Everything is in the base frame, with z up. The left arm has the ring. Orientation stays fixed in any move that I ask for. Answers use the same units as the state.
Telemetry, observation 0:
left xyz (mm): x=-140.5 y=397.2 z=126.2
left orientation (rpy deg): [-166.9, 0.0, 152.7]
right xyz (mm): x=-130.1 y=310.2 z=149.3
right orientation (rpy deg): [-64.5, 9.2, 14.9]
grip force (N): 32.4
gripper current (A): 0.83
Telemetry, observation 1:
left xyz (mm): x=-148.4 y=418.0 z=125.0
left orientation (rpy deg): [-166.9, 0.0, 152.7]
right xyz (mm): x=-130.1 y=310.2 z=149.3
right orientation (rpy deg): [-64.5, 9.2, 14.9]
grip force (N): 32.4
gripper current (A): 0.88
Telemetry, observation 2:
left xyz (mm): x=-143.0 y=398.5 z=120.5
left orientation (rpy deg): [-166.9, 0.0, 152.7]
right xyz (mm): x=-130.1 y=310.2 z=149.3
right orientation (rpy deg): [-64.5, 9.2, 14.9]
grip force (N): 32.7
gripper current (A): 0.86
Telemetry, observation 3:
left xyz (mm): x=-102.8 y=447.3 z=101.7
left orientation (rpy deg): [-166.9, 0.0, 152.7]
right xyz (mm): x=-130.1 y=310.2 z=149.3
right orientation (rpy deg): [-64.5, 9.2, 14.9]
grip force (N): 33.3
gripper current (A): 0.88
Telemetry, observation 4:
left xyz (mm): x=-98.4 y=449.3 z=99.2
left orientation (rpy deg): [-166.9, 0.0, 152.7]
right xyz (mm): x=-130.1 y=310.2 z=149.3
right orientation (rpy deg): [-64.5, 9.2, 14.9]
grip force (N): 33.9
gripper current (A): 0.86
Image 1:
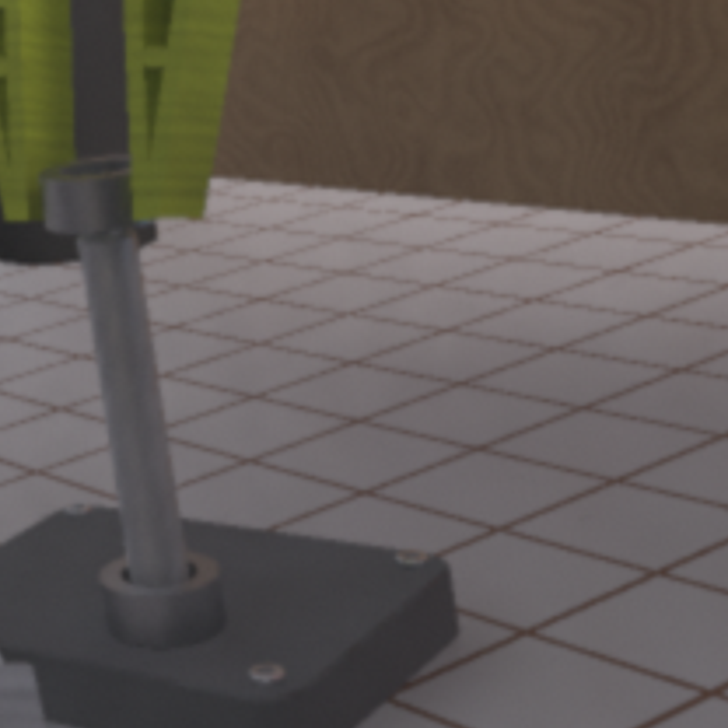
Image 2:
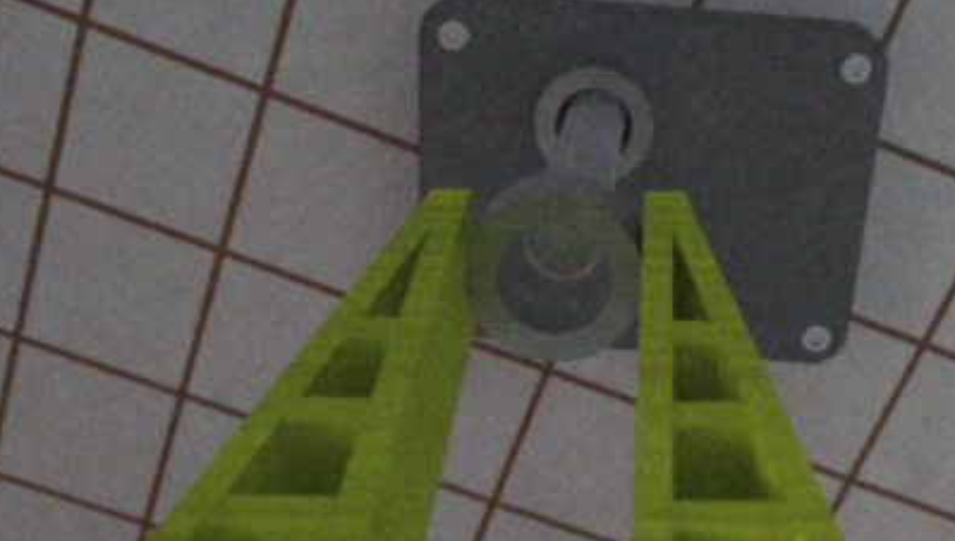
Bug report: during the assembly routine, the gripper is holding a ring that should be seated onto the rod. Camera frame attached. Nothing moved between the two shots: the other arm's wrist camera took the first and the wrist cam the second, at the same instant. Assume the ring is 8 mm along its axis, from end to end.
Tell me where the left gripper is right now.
x=-98.4 y=449.3 z=99.2
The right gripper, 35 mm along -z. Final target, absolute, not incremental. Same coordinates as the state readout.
x=-130.1 y=310.2 z=114.3
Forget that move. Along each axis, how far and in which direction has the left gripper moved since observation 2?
x=44.6 y=50.8 z=-21.3
